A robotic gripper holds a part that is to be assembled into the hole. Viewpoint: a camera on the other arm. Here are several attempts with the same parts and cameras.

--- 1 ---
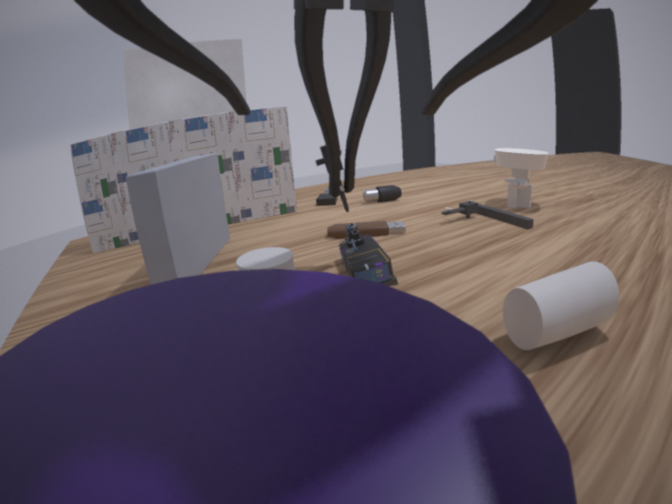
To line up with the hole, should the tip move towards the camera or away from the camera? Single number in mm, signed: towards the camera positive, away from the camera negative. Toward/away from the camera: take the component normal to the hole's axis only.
0.0
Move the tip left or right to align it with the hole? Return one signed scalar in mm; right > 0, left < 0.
0.0

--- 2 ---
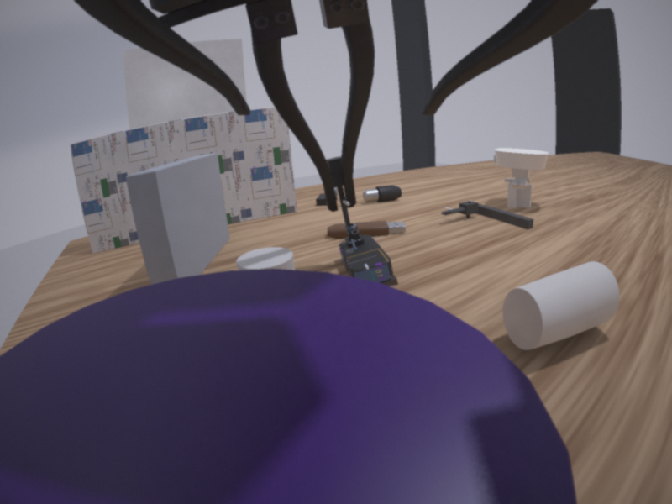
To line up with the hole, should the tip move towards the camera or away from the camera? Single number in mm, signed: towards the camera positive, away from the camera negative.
0.2
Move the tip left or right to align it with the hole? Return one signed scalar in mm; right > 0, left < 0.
1.5

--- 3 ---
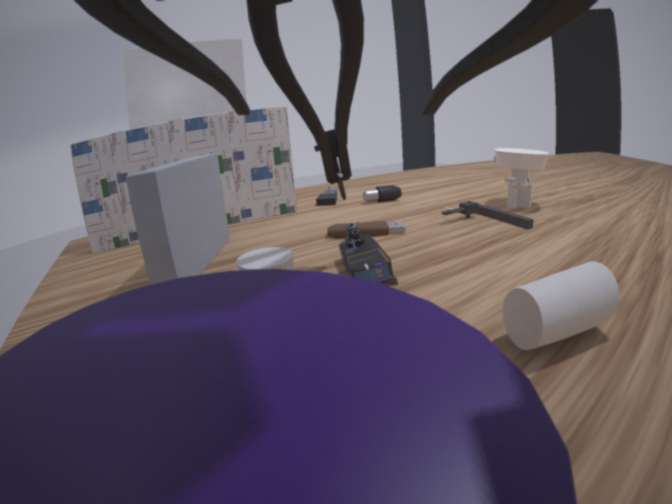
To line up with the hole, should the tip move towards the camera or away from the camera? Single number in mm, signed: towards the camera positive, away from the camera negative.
0.0
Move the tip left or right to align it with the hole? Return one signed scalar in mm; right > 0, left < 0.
0.0

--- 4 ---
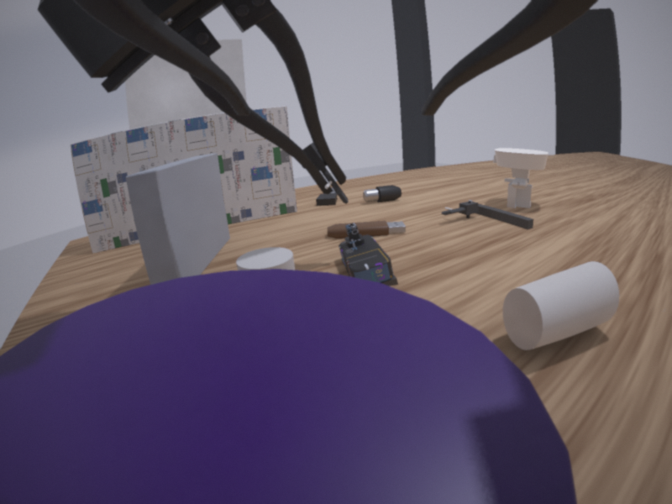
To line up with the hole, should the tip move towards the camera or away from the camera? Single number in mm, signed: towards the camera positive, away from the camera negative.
3.3
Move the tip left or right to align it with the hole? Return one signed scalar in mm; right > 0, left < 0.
-1.0

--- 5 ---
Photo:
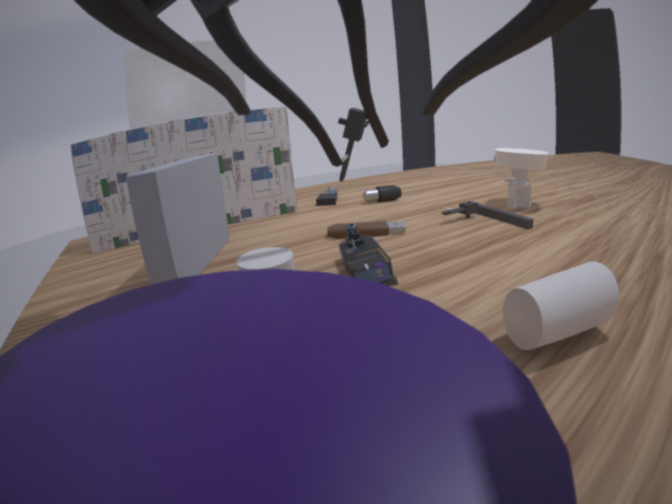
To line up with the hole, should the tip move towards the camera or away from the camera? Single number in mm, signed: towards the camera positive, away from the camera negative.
-5.1
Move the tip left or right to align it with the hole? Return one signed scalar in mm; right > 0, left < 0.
-0.8

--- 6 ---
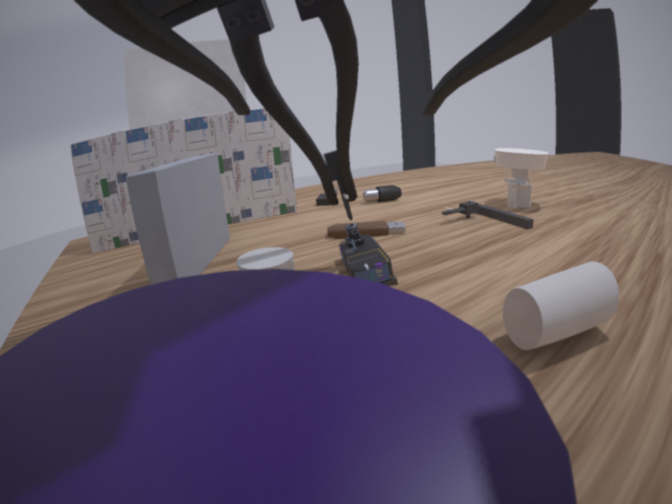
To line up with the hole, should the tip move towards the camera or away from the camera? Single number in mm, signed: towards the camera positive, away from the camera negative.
-3.8
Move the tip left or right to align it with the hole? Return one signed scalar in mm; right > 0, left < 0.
-0.8

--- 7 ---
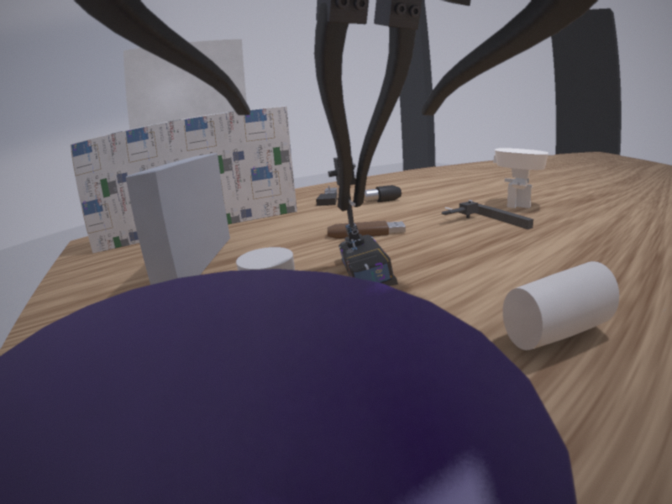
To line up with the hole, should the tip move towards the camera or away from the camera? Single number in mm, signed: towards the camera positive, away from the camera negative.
-3.0
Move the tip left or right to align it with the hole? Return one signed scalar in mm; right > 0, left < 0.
-0.3

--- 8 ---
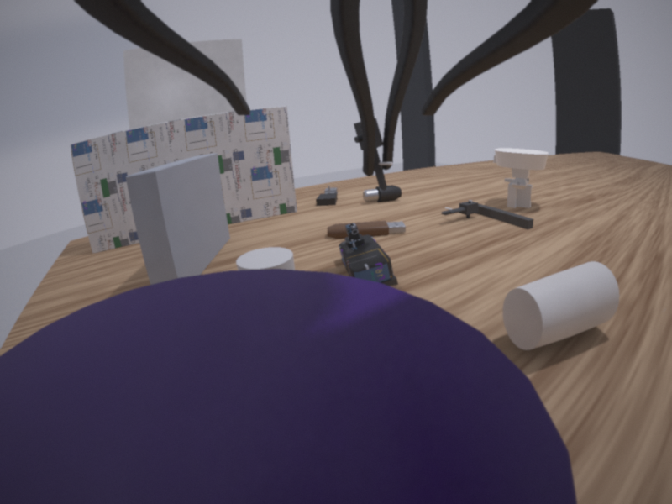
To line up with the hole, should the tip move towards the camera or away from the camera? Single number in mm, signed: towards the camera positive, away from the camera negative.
-2.0
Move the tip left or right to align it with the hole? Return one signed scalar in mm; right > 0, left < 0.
-21.1
